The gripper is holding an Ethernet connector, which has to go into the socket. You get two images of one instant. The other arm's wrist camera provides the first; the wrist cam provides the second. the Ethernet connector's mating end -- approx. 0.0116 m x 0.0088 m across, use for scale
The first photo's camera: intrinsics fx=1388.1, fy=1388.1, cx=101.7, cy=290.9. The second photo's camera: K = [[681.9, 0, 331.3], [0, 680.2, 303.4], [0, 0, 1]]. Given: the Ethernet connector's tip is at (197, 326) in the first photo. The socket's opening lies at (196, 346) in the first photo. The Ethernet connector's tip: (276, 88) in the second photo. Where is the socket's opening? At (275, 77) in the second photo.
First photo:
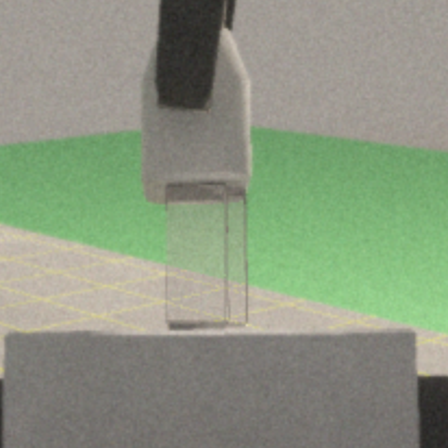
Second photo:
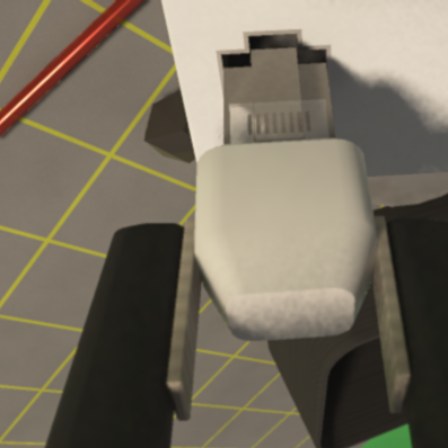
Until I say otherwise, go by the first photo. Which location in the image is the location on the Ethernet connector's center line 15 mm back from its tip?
(195, 192)

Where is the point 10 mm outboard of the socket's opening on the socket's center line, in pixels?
(194, 256)

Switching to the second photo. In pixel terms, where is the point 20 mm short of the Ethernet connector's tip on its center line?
(284, 216)

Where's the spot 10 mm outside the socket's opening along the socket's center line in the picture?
(279, 134)

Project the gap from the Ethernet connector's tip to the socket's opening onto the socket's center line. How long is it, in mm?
2.2 mm

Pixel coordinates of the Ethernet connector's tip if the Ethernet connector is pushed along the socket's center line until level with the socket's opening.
(275, 76)

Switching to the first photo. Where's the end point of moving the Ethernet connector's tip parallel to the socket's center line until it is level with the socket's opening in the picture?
(197, 346)

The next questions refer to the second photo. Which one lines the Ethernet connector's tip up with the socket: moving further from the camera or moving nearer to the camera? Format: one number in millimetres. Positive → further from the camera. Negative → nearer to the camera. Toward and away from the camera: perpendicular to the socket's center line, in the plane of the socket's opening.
0.2

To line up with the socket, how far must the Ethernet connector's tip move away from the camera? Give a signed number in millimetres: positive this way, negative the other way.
0.2

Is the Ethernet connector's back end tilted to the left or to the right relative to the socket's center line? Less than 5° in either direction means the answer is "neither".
neither
